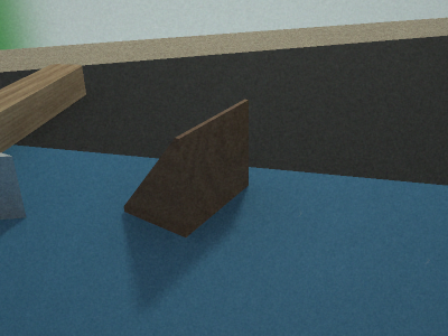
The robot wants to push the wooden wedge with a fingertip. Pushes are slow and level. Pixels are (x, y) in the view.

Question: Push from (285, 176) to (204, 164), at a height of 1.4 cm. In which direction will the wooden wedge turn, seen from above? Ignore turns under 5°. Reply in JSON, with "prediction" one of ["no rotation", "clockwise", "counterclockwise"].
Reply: {"prediction": "counterclockwise"}
